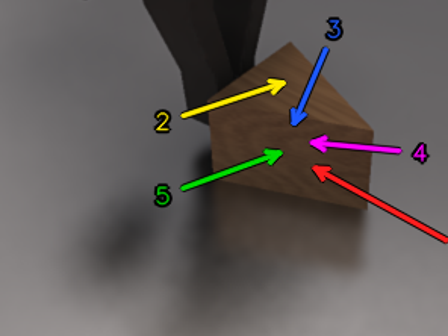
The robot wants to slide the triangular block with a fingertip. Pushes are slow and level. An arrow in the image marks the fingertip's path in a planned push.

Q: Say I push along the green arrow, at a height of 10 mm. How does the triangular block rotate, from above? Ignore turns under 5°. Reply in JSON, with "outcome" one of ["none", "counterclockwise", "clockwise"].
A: {"outcome": "clockwise"}
